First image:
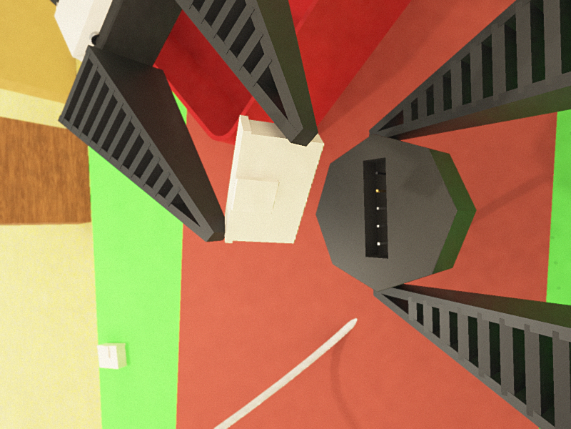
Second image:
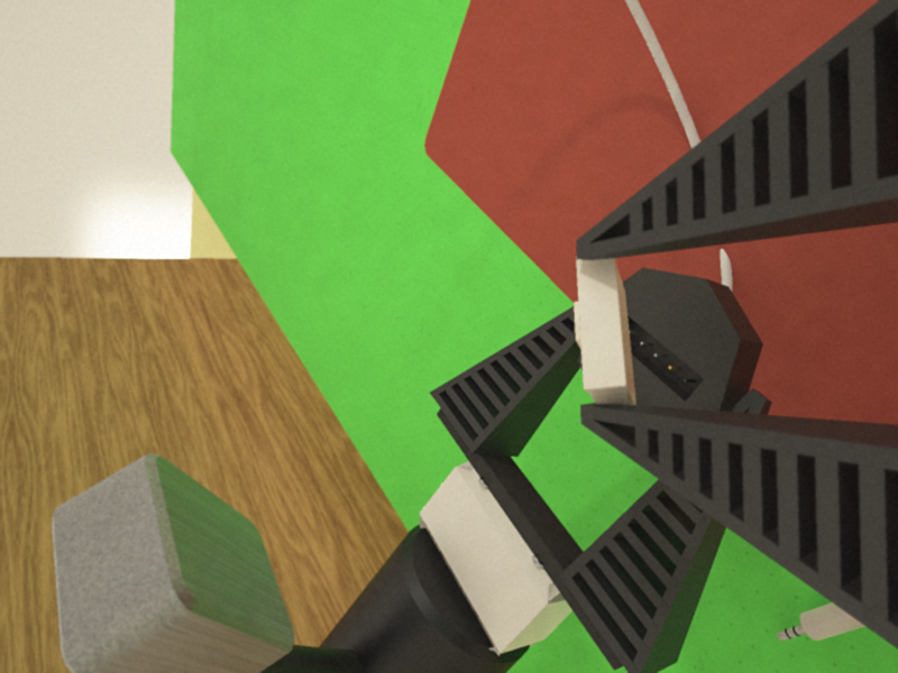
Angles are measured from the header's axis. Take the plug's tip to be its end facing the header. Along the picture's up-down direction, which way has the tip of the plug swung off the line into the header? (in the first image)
Downward
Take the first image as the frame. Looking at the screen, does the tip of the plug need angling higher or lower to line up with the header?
Higher
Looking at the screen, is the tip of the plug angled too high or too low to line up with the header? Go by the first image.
Too low
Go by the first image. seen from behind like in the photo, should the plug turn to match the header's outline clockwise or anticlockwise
anticlockwise
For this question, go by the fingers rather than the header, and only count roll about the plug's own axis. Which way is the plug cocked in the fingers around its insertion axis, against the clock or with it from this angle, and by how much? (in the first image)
Against the clock, 7°
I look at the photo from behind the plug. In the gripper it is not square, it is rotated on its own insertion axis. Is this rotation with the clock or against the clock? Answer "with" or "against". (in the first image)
against
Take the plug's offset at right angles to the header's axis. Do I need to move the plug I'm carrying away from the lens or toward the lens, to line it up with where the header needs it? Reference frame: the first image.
I need to move it toward the lens.
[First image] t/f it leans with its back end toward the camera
false
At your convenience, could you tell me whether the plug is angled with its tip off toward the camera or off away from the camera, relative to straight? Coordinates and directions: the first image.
Toward
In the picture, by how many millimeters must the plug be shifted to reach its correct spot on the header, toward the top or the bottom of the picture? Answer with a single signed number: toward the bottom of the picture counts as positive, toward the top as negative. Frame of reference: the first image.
+5.4 mm
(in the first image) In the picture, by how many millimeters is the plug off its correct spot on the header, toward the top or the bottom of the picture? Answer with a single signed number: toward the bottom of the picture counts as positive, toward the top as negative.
-5.4 mm
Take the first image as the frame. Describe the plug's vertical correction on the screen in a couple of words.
Move it down
